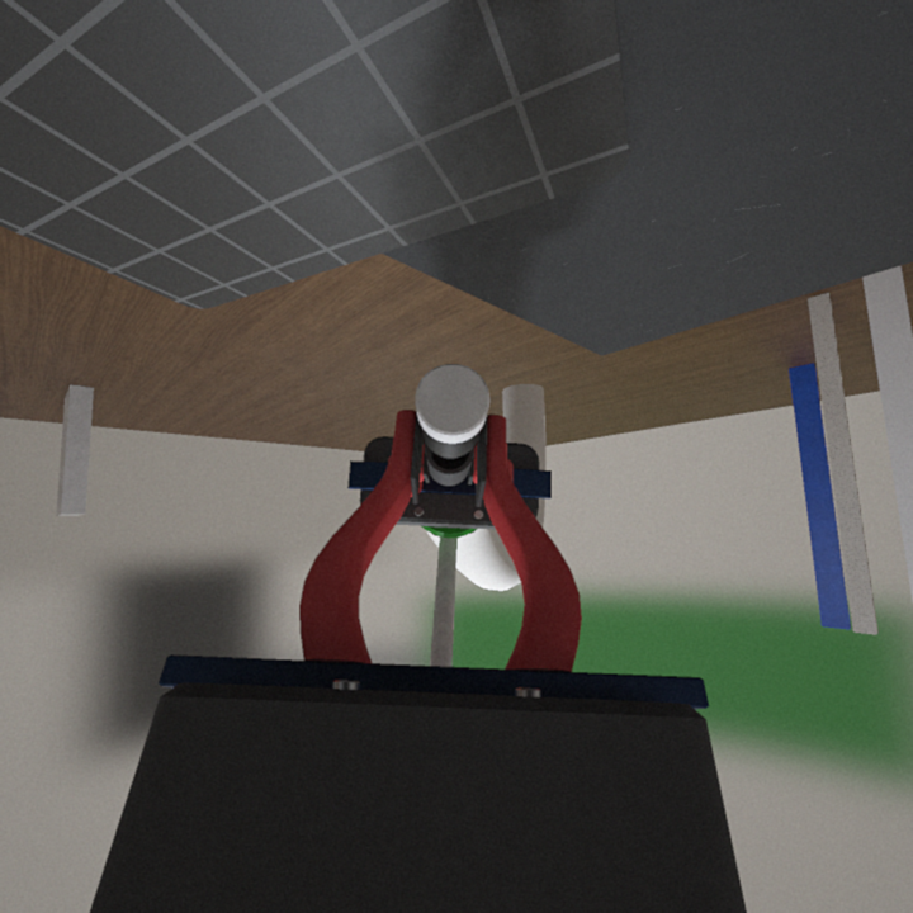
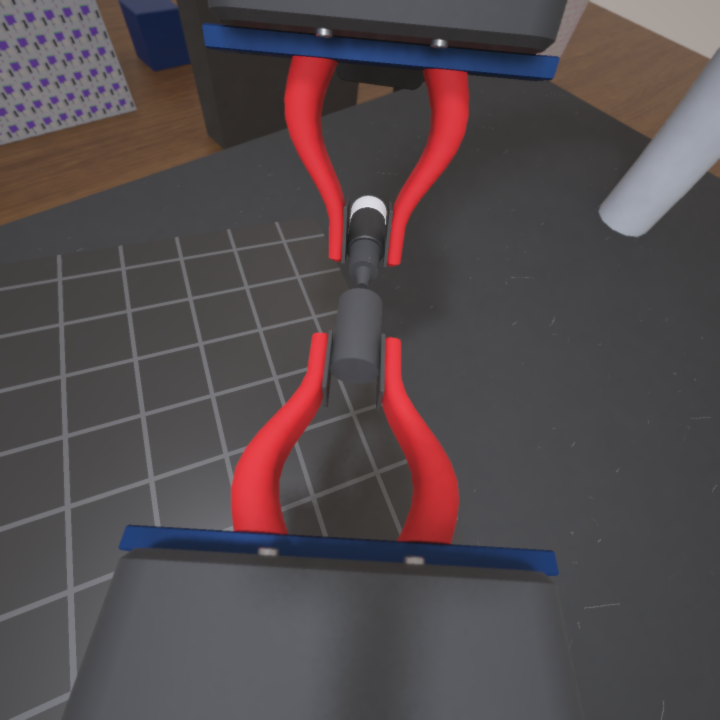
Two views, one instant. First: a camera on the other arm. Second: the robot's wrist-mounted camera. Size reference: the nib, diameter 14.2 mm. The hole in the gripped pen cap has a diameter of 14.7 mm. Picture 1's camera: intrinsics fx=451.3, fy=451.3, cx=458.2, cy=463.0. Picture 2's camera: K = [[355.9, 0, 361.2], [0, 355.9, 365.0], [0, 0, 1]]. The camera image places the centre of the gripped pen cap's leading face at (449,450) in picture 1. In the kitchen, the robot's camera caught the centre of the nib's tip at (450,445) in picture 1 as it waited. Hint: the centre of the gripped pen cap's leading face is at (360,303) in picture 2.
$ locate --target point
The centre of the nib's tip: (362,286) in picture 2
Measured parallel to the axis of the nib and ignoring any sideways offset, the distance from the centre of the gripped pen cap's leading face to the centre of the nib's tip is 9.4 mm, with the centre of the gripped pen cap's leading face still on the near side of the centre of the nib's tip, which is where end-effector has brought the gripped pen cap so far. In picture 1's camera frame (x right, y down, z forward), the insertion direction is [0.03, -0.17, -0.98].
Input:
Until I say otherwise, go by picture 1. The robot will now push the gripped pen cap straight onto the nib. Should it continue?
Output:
Yes. It's lined up and straight, so guide it straight on.
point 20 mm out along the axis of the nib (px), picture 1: (449,455)
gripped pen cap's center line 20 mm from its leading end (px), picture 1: (449,459)
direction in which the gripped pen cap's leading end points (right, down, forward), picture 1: [0.03, -0.17, -0.98]
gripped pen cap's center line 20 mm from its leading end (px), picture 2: (356,342)
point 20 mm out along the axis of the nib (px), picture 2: (358,323)
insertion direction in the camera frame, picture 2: [0.07, -0.85, 0.53]
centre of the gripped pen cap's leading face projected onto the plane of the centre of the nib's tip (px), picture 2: (362,286)
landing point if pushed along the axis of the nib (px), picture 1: (450,444)
